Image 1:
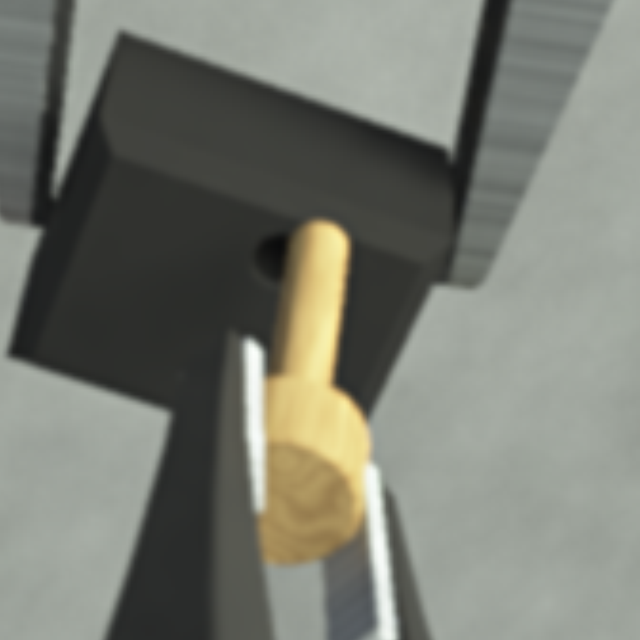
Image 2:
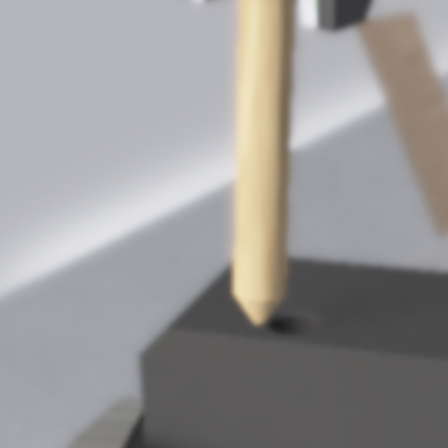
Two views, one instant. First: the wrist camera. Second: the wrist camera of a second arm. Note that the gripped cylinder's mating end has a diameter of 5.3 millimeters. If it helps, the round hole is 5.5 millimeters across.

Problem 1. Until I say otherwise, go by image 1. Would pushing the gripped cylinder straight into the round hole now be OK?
Not yet. Tilt the gripped cylinder's rear end 3° right, pivoting on its tip. Shift the gripped cylinder 3.6 mm left and 5.0 mm farther from the camera. Then slide it straight in.
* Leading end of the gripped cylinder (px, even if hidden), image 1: (321, 230)
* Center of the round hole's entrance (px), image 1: (281, 261)
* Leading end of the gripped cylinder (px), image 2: (259, 320)
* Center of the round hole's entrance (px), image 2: (293, 322)
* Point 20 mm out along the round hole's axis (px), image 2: (290, 140)
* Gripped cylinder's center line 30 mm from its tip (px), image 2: (267, 19)
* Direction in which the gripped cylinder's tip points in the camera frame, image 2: [-0.06, 0.91, 0.40]
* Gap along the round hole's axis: 2.6 mm
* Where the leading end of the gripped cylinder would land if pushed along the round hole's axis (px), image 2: (260, 343)
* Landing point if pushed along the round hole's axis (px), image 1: (321, 217)
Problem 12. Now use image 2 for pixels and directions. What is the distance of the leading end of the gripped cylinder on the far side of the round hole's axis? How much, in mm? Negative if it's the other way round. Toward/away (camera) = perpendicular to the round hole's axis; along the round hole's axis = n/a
-5.1
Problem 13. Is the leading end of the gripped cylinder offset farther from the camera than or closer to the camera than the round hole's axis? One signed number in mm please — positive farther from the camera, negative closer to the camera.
-5.1
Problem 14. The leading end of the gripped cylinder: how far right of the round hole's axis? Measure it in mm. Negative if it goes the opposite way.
-3.6
